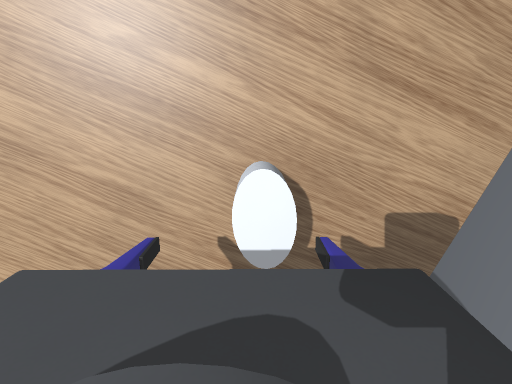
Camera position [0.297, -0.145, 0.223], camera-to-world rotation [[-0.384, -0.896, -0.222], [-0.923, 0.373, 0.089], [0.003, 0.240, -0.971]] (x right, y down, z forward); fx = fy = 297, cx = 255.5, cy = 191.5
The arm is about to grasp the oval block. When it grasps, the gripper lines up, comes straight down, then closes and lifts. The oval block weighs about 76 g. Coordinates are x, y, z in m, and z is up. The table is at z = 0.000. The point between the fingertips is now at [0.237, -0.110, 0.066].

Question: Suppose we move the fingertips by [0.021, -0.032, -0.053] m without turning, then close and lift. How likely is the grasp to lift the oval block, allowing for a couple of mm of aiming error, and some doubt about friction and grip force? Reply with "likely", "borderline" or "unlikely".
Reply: borderline

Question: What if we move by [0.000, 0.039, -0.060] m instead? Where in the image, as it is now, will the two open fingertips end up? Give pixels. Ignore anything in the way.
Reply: [139, 229] and [253, 229]

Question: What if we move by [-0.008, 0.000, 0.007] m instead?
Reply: [162, 261] and [322, 260]

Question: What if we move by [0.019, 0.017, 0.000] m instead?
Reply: [117, 225] and [275, 225]

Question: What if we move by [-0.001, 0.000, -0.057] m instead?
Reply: [183, 213] and [300, 212]

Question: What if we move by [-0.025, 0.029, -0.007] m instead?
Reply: [139, 291] and [282, 290]

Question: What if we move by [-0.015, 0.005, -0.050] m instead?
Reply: [183, 236] and [302, 235]

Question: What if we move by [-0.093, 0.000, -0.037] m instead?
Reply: [230, 328] and [347, 328]

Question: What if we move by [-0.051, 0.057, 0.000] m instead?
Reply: [115, 347] and [257, 346]
